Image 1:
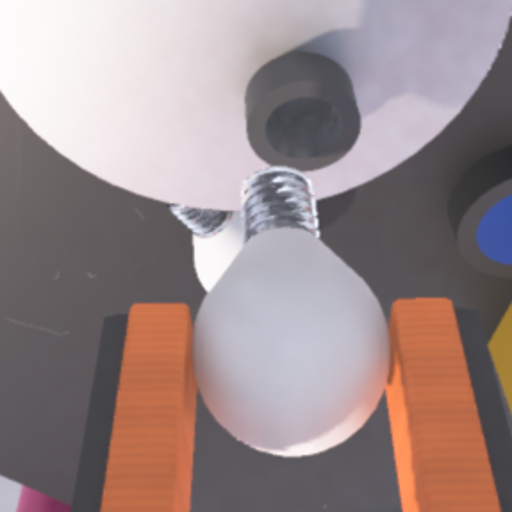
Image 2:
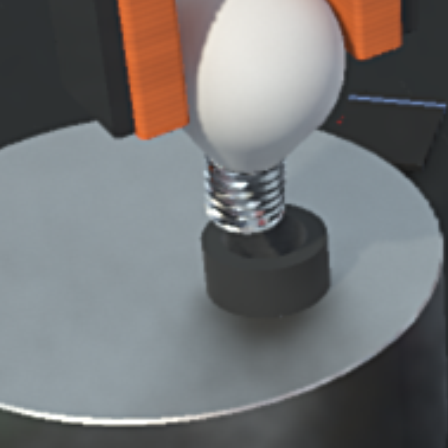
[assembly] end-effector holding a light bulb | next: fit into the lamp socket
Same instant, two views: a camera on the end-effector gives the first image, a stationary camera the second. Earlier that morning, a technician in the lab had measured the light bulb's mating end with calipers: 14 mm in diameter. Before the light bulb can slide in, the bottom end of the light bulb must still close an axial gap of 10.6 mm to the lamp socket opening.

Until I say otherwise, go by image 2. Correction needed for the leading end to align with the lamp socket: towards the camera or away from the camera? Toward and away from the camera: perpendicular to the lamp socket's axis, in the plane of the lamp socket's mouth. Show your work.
Image 2: leading end at [244, 209], lamp socket at [264, 235]
Image 1: leading end at [276, 187], lamp socket at [303, 128]
Let g be the gap along the axis, d the offset away from image 2's camera, and s the offset to the right in image 2
s ≈ -3.0 mm
In image 2 it looks 4.8 mm out along the axis: 0.84 g + 0.54 d = 4.8
In image 1 it looks 10.2 mm out along the axis: 0.62 g - 0.64 d + 0.45 s = 10.2
Solving: g = 10.7 mm, d = -7.7 mm
Final answer: Away
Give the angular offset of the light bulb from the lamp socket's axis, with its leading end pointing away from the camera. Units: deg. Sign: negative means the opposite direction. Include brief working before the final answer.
If it were straight, the light bulb would be seen about 58° from end-on
It's seen about 50° from end-on
Its back end leans 58 - 50 = 8° towards the camera, so its leading end points away from the camera
Final answer: 8
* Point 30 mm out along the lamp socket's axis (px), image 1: [321, 240]
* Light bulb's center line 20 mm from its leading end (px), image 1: [284, 279]
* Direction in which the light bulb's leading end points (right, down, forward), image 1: [-0.06, -0.74, 0.67]
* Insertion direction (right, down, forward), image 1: [-0.05, -0.61, 0.79]
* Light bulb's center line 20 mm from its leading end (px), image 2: [246, 118]
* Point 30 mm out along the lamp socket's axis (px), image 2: [250, 87]
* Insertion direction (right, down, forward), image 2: [-0.03, 0.77, 0.64]
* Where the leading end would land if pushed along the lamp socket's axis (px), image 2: [249, 260]
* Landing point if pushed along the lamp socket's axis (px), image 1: [272, 151]
